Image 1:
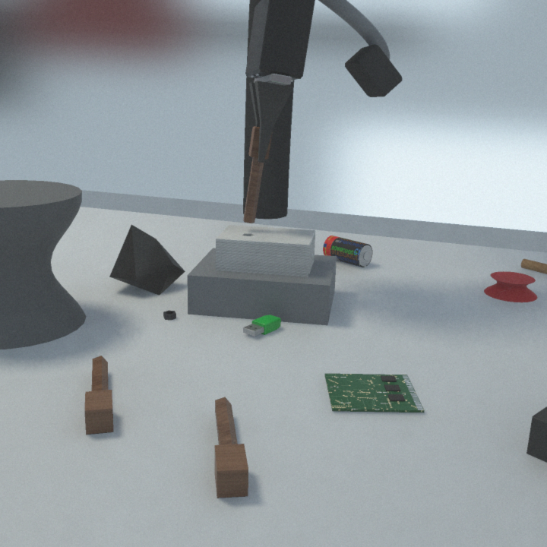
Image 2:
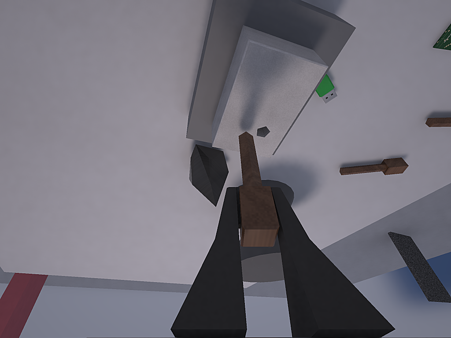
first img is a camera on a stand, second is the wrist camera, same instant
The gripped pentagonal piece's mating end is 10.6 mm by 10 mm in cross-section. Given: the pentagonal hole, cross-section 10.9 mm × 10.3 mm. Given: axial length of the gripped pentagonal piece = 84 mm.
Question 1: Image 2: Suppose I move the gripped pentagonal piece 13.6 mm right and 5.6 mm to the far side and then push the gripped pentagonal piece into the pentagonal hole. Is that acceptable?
Not yet. Tilt the gripped pentagonal piece's back end 8 deg to the far side, pivoting on its tip. Turn it 17 deg clockwise, as seen from its back end. Then make that move, and guide it straight in.
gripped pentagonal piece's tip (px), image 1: [248, 222]
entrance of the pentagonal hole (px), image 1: [248, 234]
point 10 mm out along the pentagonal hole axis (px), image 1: [248, 223]
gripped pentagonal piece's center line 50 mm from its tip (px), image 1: [256, 166]
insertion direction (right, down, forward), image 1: [-0.03, 0.96, 0.29]
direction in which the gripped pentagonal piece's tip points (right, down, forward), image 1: [-0.16, 0.96, 0.22]
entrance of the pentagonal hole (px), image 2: [262, 132]
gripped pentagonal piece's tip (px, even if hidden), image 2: [245, 137]
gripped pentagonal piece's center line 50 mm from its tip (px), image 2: [251, 184]
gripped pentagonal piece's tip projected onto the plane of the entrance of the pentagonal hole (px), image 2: [244, 130]
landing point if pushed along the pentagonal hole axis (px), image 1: [248, 231]
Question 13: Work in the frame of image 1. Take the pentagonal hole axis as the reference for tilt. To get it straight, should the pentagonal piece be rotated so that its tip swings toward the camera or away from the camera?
Away from the camera
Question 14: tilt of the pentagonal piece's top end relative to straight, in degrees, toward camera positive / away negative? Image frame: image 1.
-4°
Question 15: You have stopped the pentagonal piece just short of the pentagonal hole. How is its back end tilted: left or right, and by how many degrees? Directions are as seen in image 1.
Right, 7°
